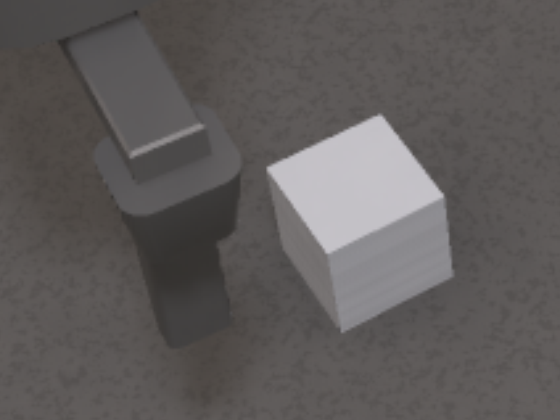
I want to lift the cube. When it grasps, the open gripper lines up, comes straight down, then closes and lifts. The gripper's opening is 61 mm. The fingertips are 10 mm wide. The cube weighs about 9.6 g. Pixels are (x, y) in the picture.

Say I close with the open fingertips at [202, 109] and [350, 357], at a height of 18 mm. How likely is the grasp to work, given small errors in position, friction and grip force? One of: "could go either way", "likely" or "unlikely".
could go either way
